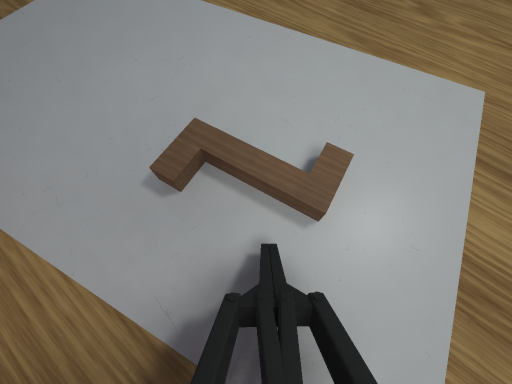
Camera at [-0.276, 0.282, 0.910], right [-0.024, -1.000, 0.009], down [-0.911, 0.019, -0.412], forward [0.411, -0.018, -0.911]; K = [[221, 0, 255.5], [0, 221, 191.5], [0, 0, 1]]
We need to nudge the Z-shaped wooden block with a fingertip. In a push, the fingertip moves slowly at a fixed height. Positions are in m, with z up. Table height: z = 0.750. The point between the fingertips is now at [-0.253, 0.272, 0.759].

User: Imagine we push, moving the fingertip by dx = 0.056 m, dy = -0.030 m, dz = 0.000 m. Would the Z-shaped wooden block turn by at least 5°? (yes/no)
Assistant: yes

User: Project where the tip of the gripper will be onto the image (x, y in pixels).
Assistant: [304, 177]

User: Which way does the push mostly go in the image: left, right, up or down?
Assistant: up

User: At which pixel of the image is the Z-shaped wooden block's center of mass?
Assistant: [253, 167]

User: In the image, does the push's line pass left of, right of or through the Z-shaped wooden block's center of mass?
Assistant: Right of it

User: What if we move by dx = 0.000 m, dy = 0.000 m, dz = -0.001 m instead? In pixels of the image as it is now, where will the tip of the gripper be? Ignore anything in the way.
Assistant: [268, 252]

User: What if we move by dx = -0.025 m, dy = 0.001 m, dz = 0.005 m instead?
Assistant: [269, 293]

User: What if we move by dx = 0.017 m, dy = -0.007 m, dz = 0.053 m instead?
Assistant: [288, 197]

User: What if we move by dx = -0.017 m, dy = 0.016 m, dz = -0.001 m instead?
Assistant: [244, 280]

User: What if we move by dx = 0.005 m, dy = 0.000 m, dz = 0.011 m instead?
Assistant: [269, 241]
